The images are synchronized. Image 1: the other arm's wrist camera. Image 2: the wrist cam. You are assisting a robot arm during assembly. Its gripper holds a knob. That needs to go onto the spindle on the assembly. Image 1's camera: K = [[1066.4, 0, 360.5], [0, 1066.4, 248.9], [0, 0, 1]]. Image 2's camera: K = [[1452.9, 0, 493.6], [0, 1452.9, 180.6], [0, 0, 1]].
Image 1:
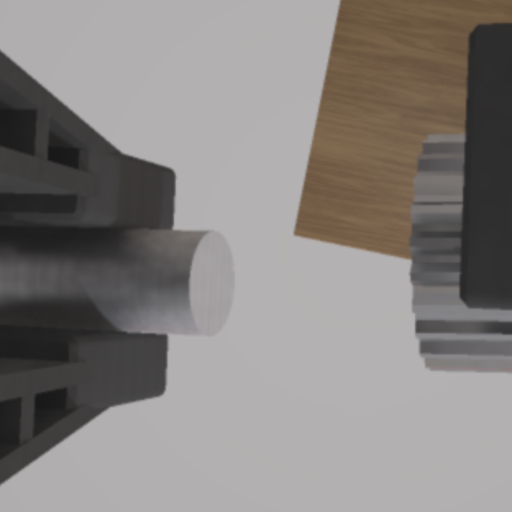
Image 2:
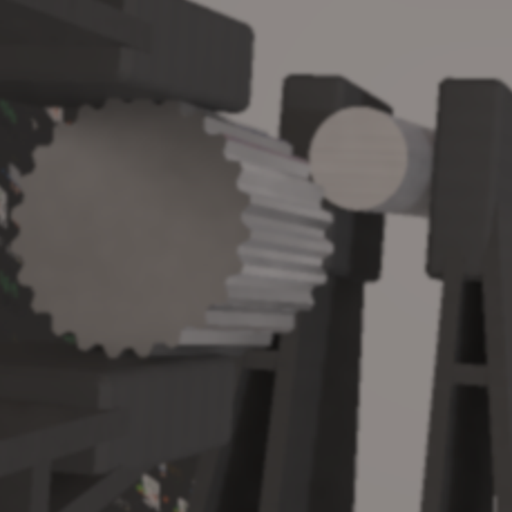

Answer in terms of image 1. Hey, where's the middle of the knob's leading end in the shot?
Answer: [432, 252]
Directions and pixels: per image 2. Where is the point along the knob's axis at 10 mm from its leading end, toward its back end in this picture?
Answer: [153, 228]
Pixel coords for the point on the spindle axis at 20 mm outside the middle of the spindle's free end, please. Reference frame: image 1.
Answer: [463, 293]
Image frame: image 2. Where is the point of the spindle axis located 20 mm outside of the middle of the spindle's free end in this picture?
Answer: [263, 137]
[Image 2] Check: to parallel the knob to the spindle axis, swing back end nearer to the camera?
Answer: Yes
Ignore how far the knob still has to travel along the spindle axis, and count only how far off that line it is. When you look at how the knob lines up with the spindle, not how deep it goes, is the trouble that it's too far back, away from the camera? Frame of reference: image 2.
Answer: Yes
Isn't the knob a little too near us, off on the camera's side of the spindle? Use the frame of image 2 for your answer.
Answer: No
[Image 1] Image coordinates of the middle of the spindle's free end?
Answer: [213, 283]
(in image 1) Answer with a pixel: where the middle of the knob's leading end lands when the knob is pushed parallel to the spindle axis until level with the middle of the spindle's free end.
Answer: [173, 244]
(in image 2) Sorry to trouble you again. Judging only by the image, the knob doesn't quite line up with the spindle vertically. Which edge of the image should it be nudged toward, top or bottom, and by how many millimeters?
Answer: Top, 7.2 mm
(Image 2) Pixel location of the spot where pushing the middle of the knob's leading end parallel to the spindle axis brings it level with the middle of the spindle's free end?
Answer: [321, 243]
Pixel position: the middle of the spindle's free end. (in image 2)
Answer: [357, 158]
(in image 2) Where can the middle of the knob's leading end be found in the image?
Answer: [224, 239]
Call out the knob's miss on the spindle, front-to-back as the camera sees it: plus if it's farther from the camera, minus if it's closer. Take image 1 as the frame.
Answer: -7.0 mm
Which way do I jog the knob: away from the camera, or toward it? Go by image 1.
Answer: away
